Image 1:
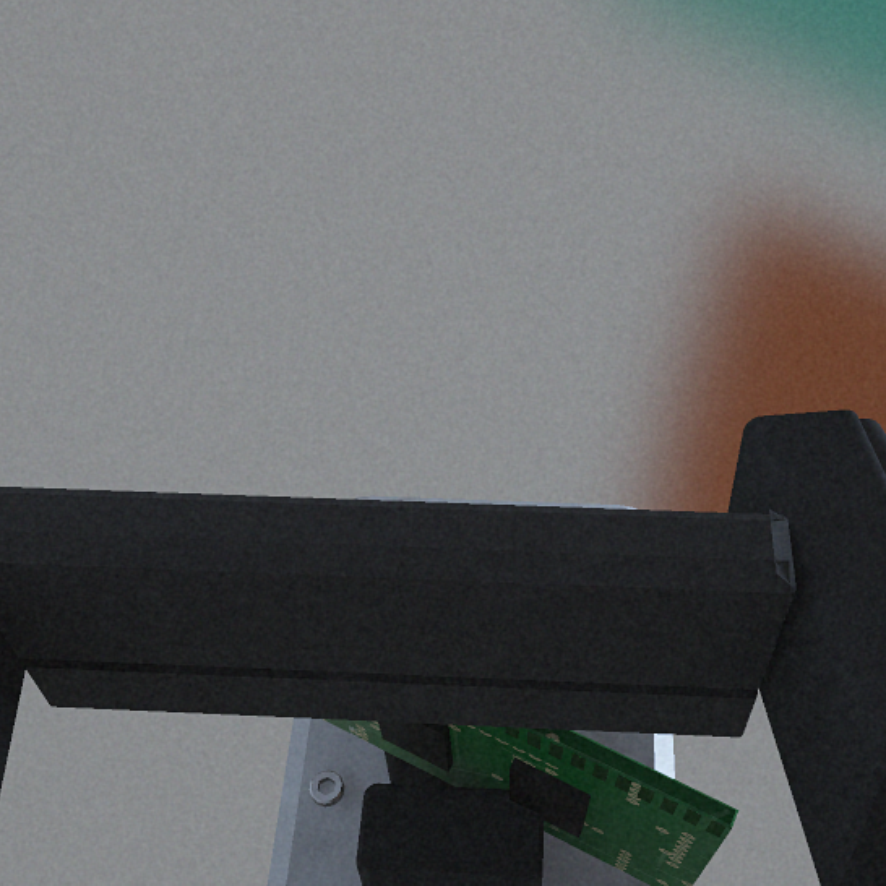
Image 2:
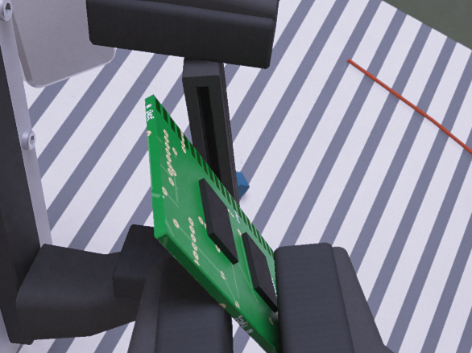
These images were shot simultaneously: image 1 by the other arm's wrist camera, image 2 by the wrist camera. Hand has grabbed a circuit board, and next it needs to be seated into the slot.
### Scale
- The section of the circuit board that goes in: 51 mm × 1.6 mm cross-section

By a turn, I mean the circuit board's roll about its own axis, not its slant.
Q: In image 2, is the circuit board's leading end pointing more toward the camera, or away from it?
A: away
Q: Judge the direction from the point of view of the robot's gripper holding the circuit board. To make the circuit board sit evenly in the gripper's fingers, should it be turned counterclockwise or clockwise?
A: clockwise
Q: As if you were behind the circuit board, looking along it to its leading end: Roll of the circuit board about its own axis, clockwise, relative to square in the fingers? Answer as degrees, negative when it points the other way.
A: -23
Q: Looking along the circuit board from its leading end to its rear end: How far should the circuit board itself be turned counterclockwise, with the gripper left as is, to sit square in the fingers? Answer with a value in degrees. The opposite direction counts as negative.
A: +23
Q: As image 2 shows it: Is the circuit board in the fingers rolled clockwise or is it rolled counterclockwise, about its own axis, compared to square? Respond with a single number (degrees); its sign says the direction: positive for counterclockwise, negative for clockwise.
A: +23
